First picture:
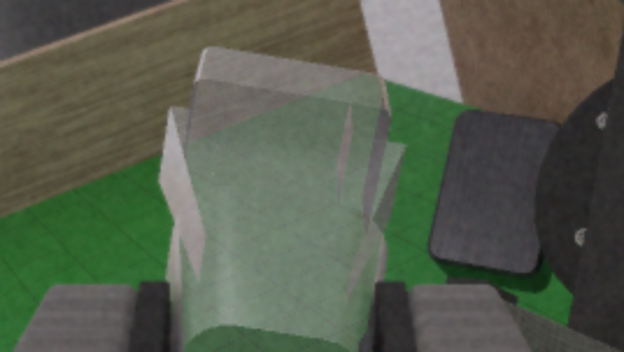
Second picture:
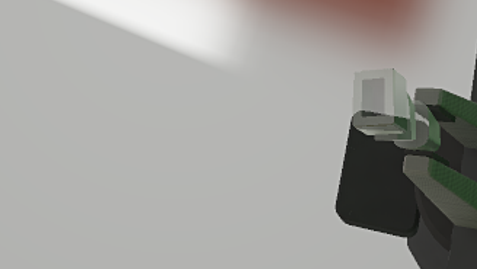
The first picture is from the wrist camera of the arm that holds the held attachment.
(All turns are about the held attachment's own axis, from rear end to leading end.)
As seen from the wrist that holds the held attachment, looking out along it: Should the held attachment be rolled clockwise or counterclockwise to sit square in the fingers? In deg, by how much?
9° counterclockwise

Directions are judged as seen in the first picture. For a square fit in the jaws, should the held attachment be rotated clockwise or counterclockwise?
Counterclockwise

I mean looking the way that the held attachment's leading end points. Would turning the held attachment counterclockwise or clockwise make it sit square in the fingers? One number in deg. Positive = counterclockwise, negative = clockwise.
9
